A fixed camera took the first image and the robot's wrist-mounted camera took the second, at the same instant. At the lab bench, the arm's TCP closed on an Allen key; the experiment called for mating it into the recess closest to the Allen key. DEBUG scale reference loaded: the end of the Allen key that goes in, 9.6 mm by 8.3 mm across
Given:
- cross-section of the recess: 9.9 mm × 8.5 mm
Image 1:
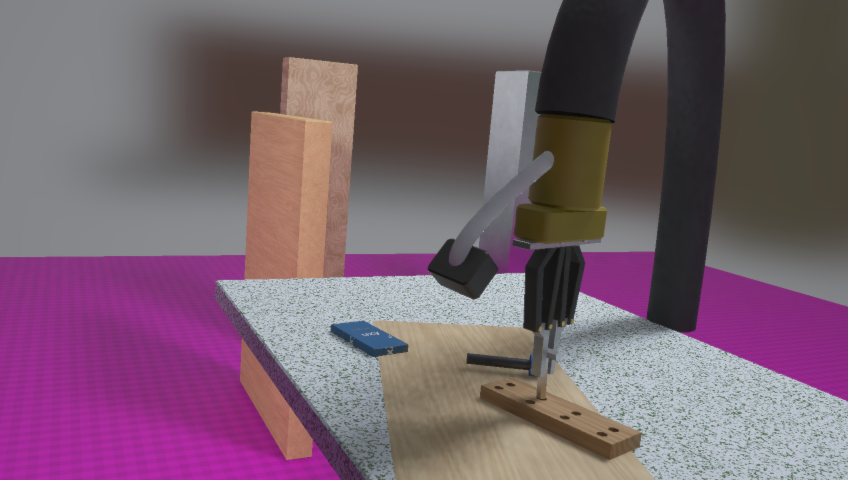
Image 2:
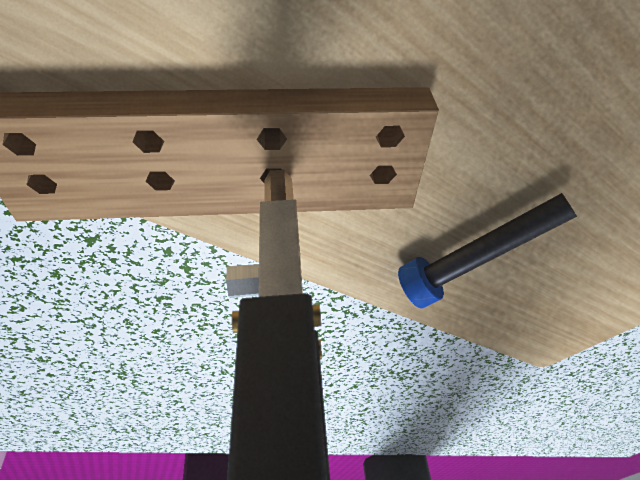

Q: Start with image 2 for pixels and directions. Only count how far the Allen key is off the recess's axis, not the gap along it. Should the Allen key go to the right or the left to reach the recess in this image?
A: The left
